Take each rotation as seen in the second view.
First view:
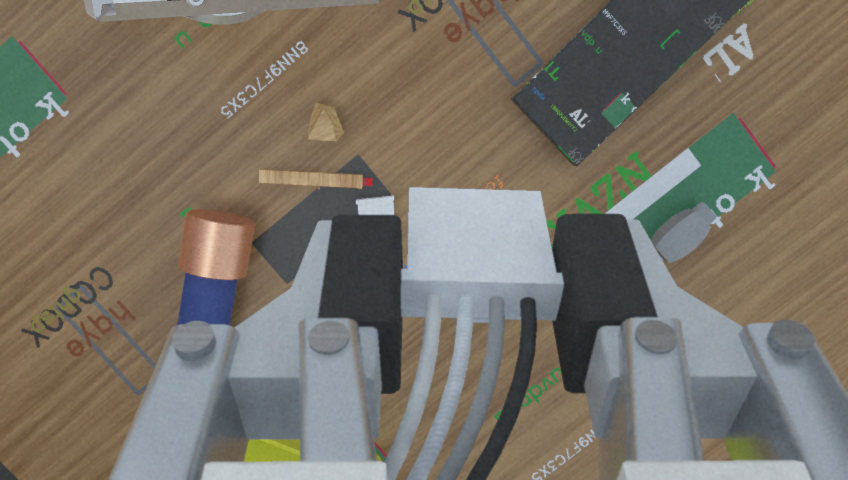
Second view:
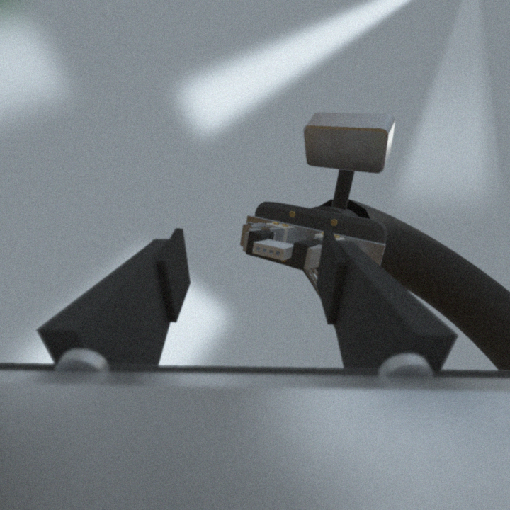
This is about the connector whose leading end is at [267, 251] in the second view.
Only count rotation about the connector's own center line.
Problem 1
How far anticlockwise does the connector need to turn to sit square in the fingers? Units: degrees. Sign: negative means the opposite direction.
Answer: -2
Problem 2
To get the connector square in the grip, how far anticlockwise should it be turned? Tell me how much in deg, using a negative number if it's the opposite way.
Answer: -2
